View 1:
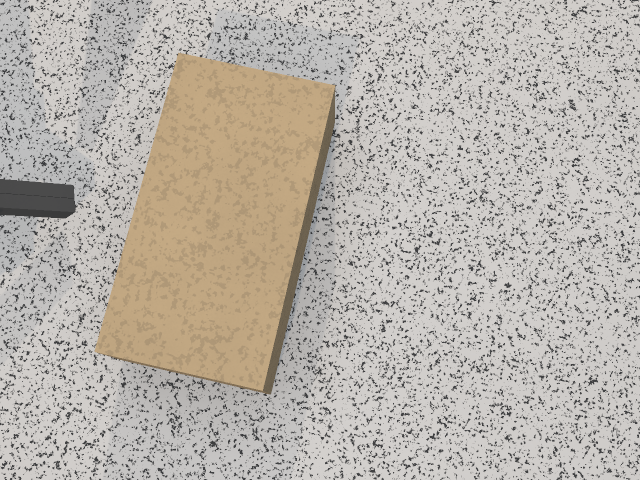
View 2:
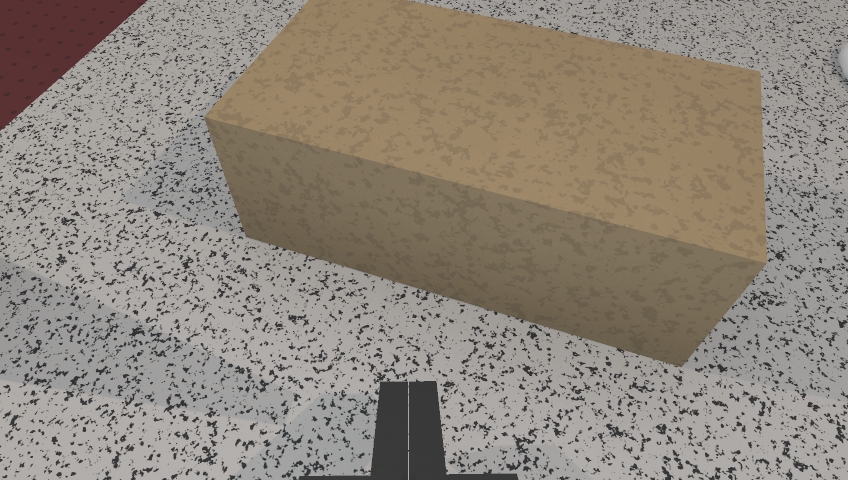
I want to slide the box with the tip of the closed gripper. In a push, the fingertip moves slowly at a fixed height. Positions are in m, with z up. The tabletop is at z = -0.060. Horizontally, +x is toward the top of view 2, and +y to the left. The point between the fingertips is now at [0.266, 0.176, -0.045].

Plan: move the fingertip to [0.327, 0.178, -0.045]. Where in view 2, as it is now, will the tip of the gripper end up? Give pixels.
[406, 210]

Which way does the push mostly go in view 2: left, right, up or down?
up

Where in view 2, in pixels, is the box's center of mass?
[487, 159]

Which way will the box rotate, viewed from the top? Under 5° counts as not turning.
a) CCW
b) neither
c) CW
c

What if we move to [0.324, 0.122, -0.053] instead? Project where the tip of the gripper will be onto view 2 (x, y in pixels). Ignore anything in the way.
[585, 234]

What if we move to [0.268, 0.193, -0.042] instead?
[337, 387]

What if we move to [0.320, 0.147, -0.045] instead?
[508, 229]
